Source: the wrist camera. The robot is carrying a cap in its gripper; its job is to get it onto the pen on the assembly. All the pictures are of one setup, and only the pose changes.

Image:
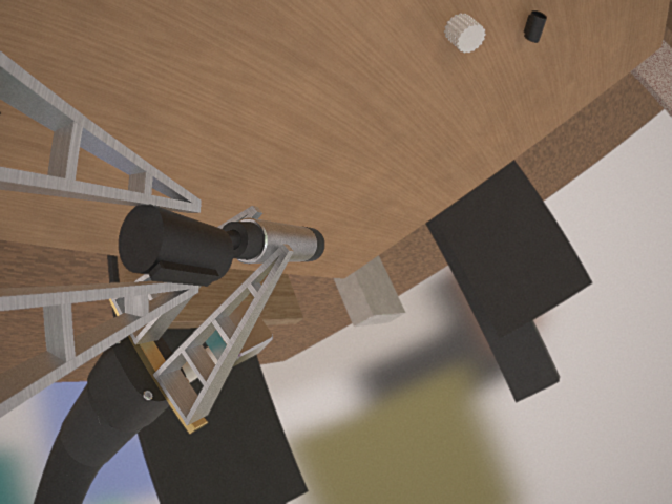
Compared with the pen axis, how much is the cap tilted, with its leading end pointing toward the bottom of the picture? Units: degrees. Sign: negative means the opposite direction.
+7
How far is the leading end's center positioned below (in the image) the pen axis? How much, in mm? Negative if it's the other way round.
+5
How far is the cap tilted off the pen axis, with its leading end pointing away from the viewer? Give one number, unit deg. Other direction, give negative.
+3
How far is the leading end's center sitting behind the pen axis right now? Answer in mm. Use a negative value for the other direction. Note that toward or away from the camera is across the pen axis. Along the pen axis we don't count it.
-5

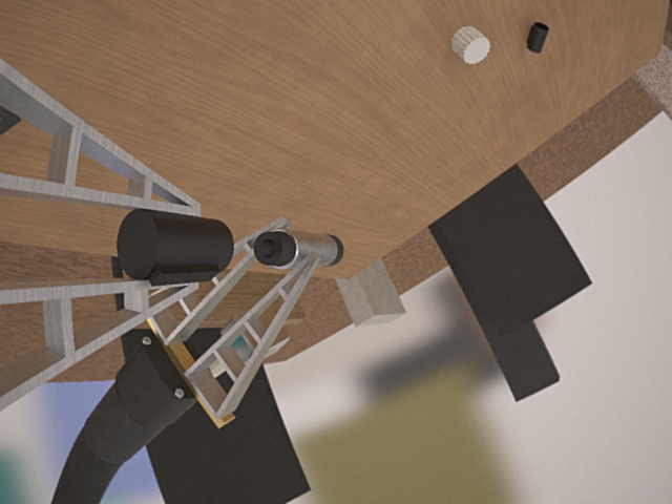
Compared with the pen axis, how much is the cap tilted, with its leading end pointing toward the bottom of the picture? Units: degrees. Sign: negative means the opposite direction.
0
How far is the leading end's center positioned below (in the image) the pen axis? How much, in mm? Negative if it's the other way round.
0
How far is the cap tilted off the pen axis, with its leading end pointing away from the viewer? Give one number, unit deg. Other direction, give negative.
0
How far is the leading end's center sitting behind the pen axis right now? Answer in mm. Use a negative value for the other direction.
0

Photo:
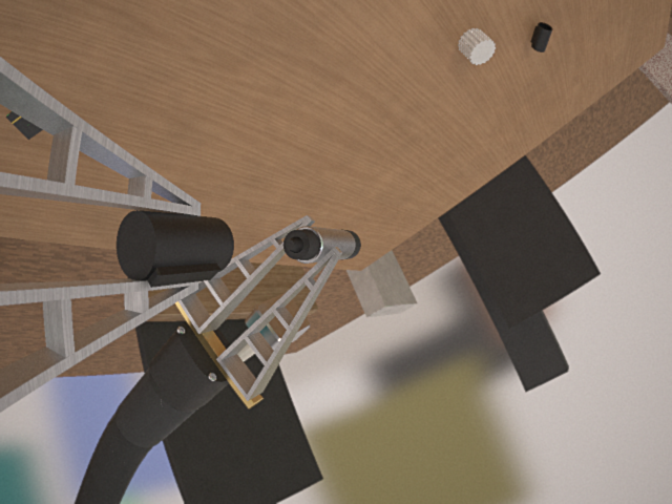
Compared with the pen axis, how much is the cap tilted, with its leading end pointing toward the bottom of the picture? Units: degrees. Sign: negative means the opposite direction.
0
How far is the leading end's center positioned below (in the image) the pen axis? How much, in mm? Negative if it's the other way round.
0
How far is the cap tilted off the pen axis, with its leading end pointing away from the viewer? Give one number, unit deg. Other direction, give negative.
0
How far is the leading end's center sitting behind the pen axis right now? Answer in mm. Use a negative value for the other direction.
0

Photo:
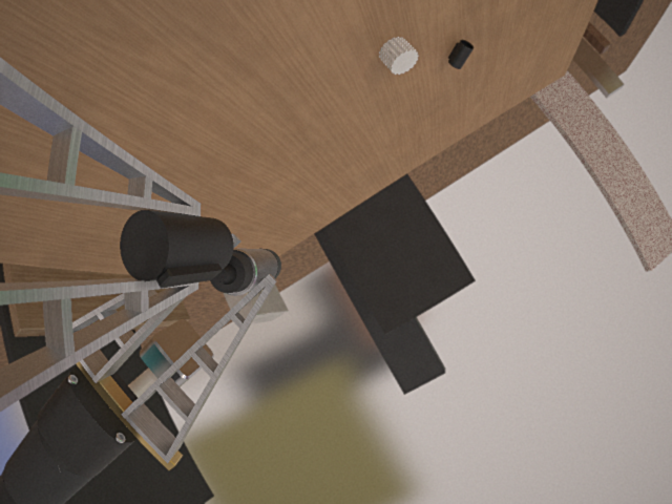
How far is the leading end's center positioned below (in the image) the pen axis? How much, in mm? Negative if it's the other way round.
-10
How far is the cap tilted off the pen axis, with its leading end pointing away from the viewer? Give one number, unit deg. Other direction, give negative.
-14
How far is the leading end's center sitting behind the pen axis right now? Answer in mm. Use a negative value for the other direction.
+1
